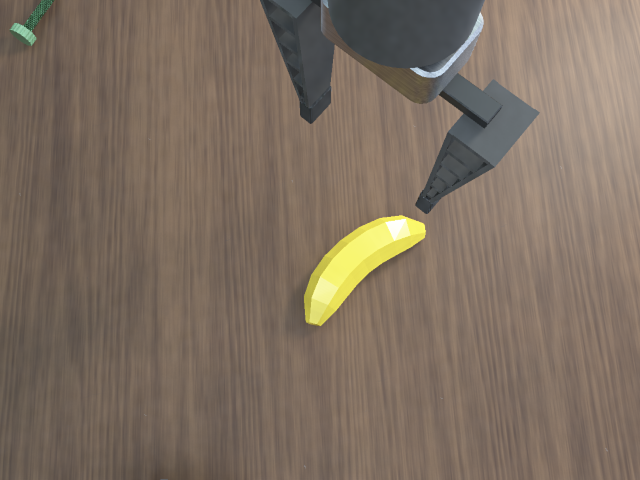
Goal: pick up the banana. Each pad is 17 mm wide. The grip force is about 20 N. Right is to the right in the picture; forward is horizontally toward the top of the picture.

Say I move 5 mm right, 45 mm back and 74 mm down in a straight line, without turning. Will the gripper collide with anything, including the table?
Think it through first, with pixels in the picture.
Path of the gripper's tip: [372, 152] to [372, 254]
Height above the table: 109 mm to 35 mm
Nothing is in the way.
Answer: No
